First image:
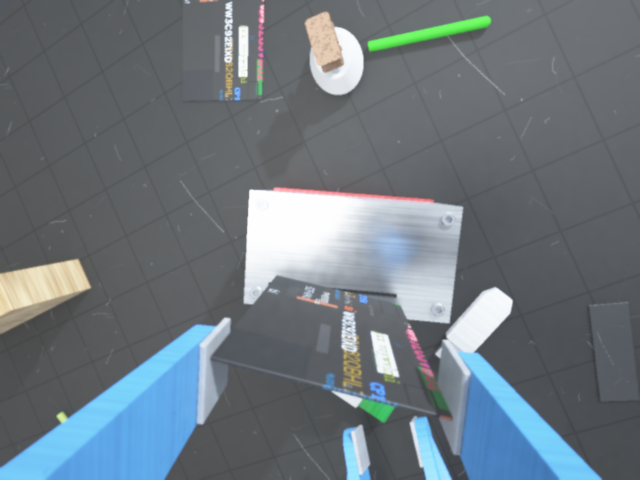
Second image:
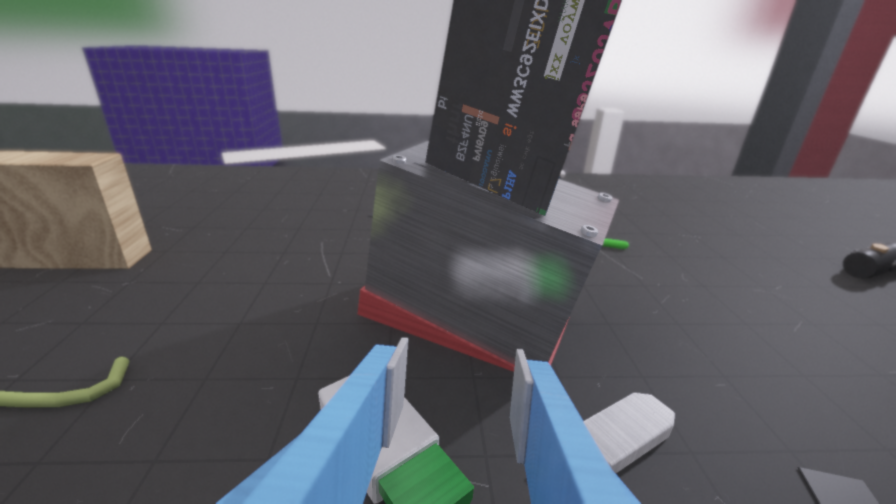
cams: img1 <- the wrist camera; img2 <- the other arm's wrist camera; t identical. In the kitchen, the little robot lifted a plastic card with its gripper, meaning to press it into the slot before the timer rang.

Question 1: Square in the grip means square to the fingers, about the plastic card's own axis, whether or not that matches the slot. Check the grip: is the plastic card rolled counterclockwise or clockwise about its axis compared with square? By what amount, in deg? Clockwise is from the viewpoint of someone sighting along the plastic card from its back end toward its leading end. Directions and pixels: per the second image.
Clockwise, 8 deg
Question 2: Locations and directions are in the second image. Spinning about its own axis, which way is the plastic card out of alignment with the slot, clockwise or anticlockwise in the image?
It's out clockwise.
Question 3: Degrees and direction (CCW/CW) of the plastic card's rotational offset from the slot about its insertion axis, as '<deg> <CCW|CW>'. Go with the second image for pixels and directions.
8 CW
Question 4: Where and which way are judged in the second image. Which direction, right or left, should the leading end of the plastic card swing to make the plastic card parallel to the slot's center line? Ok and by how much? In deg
0 deg
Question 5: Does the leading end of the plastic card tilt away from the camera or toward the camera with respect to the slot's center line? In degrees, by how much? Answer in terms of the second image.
0 deg
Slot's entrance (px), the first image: (331, 290)
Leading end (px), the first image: (337, 290)
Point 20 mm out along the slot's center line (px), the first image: (330, 302)
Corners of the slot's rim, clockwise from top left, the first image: (269, 282), (396, 293), (395, 298), (269, 286)
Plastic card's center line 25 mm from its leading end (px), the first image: (336, 307)
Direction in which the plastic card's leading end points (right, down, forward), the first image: [0.08, -0.11, 0.99]
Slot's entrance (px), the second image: (475, 185)
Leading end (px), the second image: (481, 187)
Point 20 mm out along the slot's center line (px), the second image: (487, 134)
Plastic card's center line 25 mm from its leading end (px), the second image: (497, 121)
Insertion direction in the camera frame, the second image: [-0.18, 0.84, 0.52]
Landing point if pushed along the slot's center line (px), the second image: (481, 187)
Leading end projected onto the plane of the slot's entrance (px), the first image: (337, 290)
